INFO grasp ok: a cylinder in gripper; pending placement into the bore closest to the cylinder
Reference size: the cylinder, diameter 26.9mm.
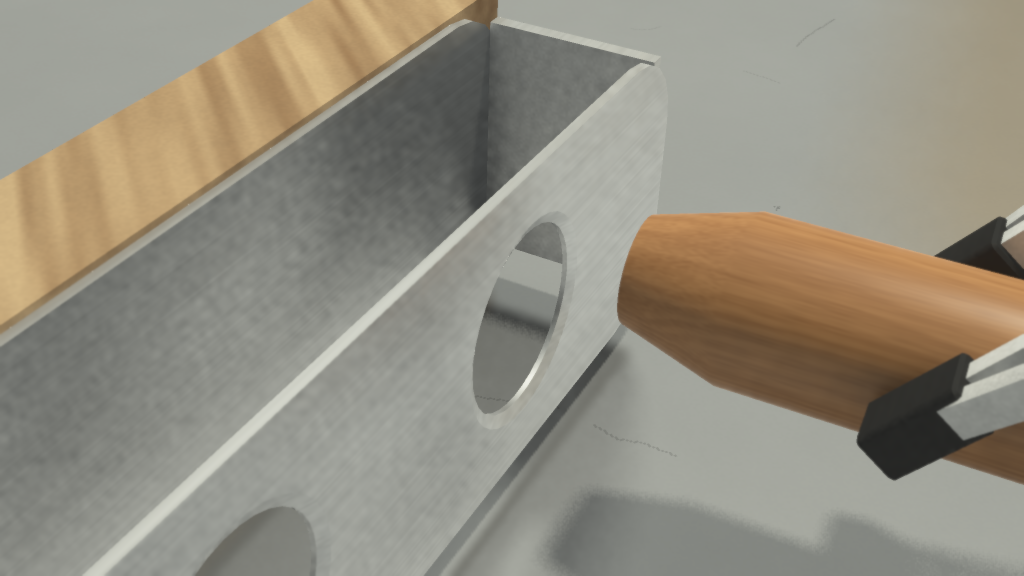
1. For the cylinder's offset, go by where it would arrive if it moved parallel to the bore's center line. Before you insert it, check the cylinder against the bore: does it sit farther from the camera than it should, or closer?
Closer
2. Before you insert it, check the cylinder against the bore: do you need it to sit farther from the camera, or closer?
Farther
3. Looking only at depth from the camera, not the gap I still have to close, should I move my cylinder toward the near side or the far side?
Toward the far side.
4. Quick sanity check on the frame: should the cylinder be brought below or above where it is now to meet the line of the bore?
Below
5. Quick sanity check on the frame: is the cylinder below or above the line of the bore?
Above
